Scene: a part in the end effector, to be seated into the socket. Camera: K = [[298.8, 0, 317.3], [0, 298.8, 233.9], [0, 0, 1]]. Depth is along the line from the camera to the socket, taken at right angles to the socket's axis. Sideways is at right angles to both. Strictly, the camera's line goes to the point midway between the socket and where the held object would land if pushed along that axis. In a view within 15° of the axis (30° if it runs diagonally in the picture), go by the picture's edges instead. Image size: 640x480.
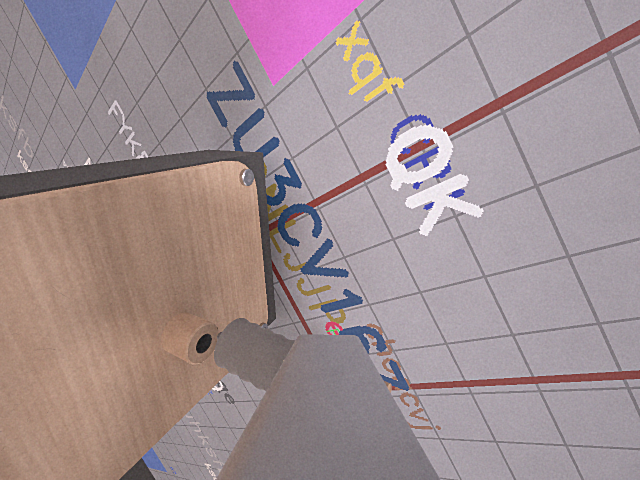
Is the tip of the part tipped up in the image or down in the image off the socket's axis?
Up
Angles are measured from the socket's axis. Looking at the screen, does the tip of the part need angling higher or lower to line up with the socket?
Lower
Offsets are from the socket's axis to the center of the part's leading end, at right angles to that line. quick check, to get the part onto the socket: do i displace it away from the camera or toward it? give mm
toward the camera, 2.3 mm
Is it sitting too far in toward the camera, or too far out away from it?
Too far out away from it
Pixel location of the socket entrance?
(204, 343)
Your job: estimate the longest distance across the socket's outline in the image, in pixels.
22
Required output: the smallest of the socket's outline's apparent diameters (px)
13
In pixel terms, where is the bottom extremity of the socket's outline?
(198, 353)
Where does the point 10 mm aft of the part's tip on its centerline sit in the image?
(248, 349)
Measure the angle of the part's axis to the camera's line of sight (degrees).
52
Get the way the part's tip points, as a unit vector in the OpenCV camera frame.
[-0.86, -0.19, 0.47]
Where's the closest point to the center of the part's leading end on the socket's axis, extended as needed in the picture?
(208, 345)
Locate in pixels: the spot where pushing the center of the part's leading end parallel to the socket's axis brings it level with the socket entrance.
(215, 333)
